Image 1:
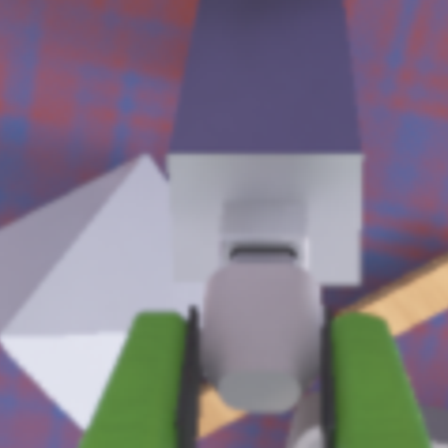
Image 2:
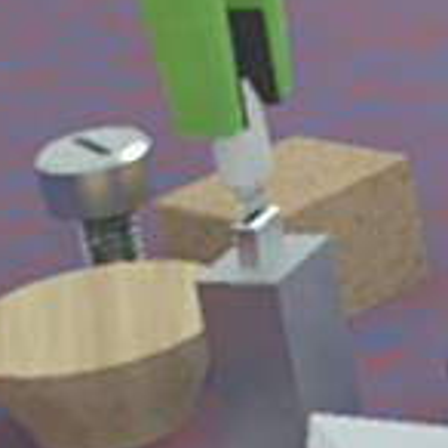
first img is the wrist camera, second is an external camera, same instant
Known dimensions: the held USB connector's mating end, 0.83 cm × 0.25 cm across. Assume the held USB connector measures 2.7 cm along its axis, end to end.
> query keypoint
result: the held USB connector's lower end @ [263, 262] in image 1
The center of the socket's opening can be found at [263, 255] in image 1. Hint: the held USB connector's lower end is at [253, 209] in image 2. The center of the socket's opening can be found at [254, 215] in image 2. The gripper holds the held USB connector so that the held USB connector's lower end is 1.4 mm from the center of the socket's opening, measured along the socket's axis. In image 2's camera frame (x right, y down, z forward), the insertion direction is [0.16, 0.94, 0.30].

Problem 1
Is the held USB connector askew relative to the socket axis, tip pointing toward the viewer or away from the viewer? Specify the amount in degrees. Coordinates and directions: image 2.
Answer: Toward, 0.2°
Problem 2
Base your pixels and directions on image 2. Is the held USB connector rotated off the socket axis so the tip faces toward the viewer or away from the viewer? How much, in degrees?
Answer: Toward, 0.2°
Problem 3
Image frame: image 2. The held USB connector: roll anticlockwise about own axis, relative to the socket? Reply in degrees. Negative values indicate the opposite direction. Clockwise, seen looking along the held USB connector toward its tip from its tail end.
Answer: 0.0
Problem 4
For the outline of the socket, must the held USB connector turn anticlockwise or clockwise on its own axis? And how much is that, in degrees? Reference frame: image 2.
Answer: 0.0°
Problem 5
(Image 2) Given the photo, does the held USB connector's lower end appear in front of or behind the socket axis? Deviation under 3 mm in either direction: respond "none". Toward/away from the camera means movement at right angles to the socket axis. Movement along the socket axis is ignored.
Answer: none
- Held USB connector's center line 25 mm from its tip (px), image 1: [259, 378]
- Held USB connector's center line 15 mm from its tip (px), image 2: [240, 141]
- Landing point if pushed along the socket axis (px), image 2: [254, 215]
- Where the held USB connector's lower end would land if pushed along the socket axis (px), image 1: [263, 256]
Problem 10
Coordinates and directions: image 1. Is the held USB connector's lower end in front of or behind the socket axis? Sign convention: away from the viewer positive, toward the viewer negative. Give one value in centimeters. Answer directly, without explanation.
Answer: 0.00
